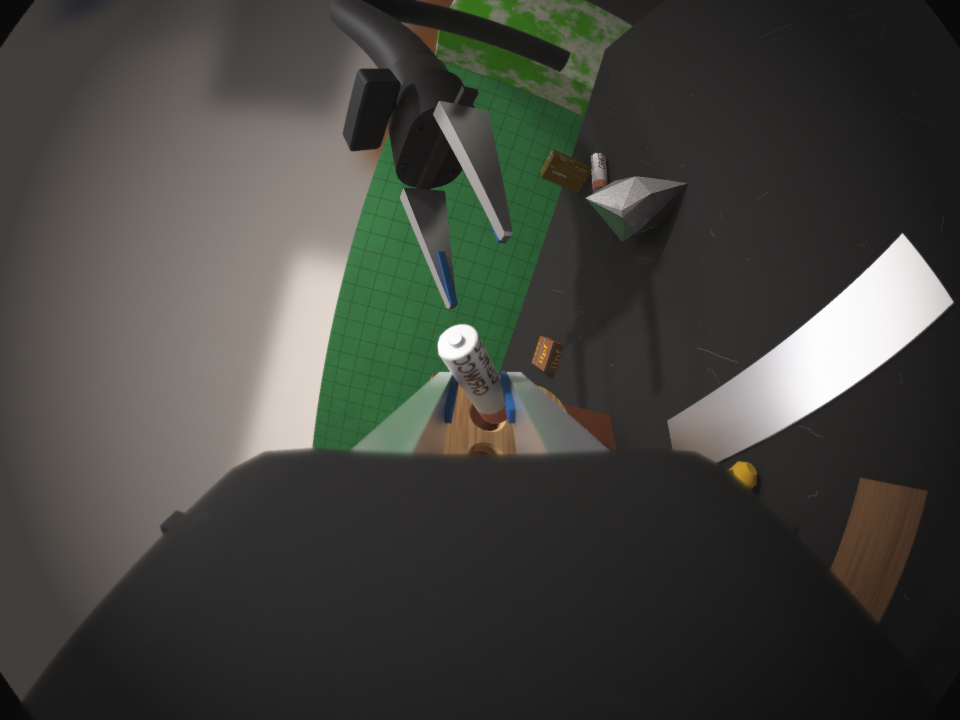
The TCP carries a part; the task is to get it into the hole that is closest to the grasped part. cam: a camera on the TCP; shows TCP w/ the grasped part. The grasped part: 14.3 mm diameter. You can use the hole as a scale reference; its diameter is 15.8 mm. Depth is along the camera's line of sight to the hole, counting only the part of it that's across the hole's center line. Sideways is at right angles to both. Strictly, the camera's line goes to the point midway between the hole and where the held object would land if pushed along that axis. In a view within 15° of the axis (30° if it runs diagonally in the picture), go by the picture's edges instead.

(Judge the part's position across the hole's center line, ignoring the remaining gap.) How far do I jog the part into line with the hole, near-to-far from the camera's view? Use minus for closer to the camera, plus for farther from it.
+3.0 mm
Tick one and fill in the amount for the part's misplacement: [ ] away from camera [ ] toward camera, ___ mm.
Toward camera, 3.0 mm
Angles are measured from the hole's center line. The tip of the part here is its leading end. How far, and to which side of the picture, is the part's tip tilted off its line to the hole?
28° to the right
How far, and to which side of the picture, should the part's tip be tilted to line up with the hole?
28° to the left
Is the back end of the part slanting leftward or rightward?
It slants leftward.
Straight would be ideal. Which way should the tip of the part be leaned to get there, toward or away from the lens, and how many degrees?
Toward the lens, 26°
